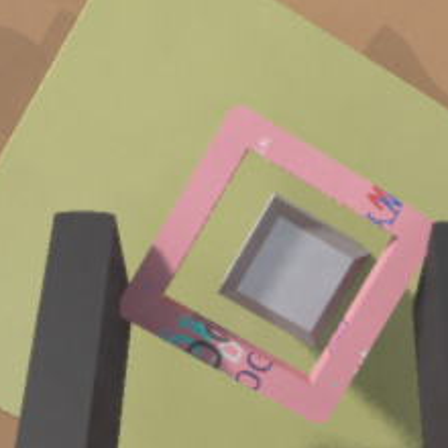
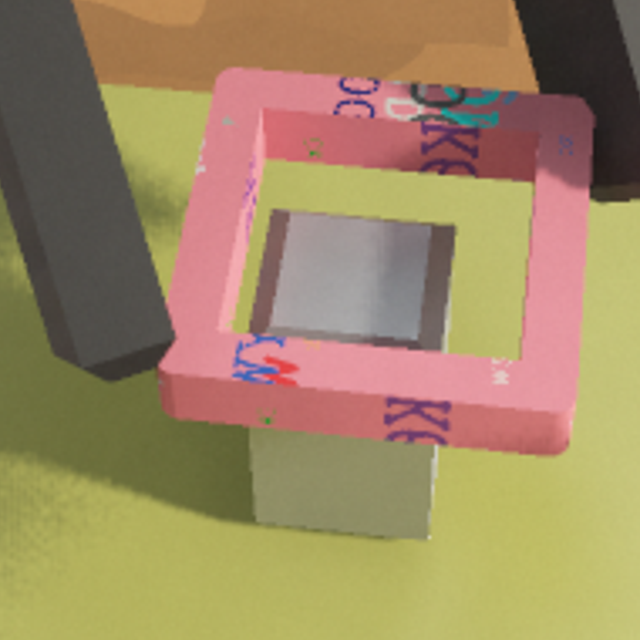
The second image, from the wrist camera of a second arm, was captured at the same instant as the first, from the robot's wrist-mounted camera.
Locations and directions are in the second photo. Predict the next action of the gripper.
Shift the held collar 2.6 mm left. Then guide it straight on.

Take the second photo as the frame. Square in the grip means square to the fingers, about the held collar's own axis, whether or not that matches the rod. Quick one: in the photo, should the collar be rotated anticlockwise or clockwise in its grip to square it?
It should be rotated anticlockwise in its grip.
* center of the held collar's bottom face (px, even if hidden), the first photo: (279, 264)
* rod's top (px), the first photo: (295, 274)
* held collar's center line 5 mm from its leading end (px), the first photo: (280, 267)
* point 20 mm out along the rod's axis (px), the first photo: (299, 292)
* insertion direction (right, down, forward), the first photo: [-0.12, -0.14, 0.98]
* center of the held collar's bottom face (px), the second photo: (383, 277)
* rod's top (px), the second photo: (352, 274)
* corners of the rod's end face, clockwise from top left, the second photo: (290, 212), (431, 225), (417, 340), (270, 325)
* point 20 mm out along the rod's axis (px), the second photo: (352, 109)
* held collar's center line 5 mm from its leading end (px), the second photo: (384, 239)
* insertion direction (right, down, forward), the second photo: [0.02, 0.61, 0.79]
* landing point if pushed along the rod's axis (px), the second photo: (383, 279)
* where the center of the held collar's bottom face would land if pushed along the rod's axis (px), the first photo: (279, 264)
